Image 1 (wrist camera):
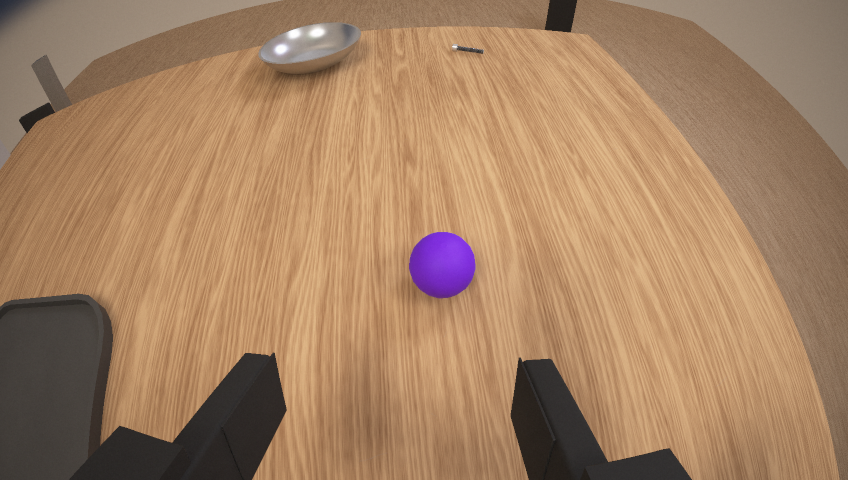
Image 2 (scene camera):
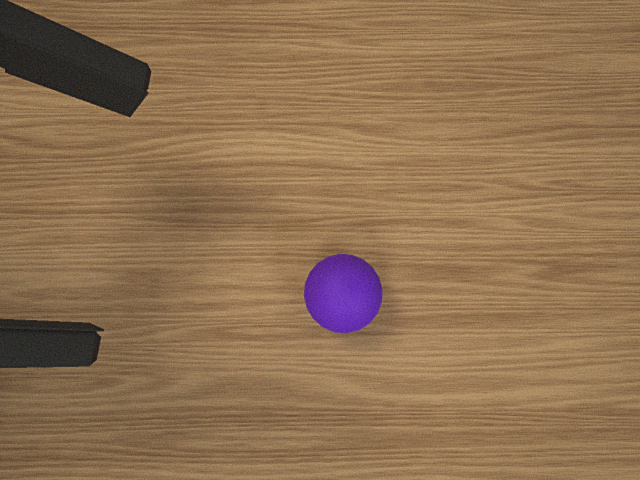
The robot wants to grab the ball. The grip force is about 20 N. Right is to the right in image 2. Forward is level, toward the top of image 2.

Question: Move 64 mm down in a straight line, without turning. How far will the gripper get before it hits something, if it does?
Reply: About 59 mm
